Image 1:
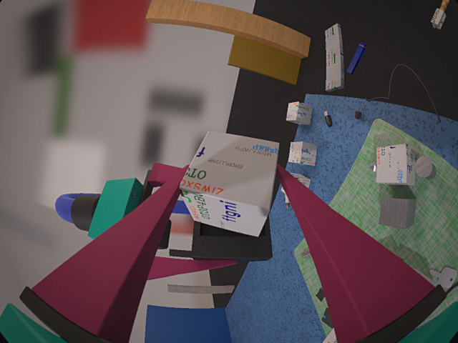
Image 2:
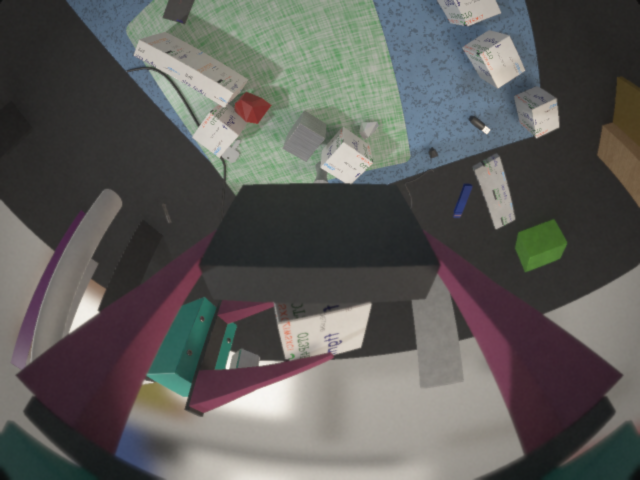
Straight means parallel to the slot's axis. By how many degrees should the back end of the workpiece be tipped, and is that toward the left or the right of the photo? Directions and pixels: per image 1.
3°, toward the right.

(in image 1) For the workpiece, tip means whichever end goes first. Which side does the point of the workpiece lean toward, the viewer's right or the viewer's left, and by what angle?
The viewer's right, 3°

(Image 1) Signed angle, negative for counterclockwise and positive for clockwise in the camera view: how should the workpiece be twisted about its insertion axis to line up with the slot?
-15°

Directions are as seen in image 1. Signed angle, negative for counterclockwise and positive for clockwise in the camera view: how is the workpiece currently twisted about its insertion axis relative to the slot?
15°

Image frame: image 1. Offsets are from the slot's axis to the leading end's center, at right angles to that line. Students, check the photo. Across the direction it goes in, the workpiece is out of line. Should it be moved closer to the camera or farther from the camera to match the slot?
Farther

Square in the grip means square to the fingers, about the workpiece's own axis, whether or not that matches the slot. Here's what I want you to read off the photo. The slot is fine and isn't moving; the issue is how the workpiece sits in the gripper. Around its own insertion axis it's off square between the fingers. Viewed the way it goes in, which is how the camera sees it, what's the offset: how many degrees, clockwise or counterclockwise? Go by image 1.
15 degrees clockwise
